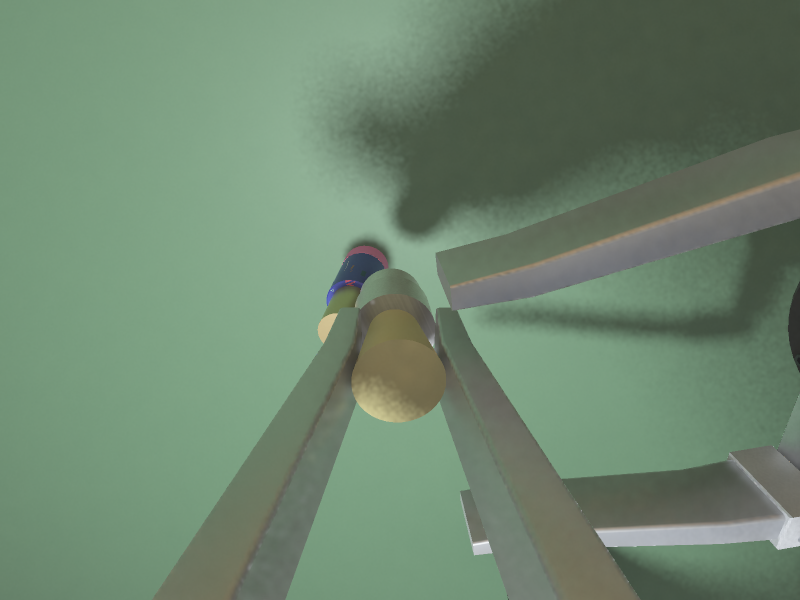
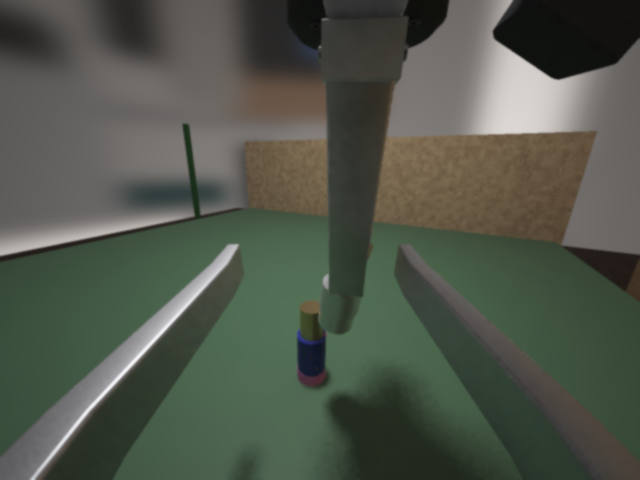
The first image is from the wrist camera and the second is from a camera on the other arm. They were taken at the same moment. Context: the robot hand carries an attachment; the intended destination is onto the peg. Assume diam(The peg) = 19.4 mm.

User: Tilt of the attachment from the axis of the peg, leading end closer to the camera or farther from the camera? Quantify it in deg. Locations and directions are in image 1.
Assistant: 10.5° farther

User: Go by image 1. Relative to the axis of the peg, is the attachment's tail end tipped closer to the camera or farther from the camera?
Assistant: closer

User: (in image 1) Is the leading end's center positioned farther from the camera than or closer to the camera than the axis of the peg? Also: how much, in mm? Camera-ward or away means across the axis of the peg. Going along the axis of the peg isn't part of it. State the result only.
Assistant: 26.2 mm closer

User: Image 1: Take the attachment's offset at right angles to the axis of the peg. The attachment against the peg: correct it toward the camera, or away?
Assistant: away

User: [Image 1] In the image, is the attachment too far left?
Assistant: No

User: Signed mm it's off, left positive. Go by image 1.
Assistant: -15.2 mm
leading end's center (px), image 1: (390, 298)
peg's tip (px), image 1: (340, 332)
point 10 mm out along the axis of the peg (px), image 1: (334, 346)
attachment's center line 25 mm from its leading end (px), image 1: (393, 323)
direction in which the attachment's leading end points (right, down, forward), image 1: [-0.05, -0.35, 0.94]
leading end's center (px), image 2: (335, 321)
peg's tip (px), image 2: (311, 306)
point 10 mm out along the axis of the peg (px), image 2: (311, 295)
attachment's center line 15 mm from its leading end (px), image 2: (338, 304)
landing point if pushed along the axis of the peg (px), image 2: (334, 326)
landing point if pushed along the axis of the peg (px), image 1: (392, 292)
